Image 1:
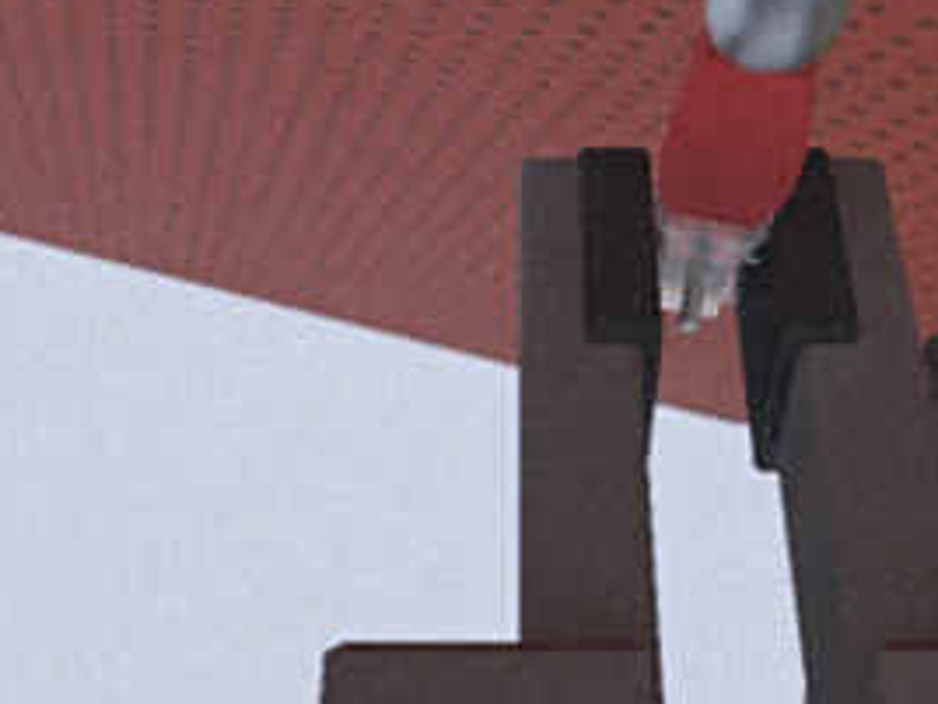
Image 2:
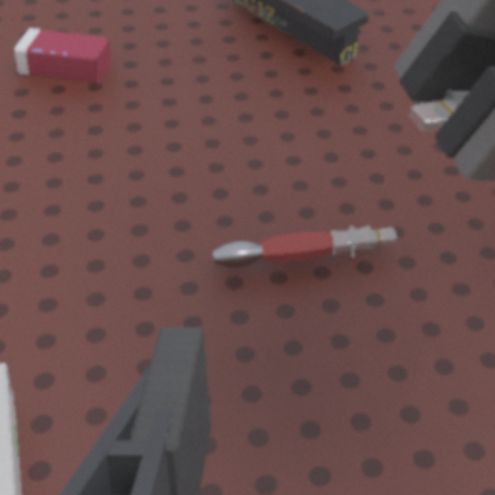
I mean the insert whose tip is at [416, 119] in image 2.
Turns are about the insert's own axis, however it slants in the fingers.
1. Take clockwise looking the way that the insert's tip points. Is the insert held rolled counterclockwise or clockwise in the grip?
clockwise
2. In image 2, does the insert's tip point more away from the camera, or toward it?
toward
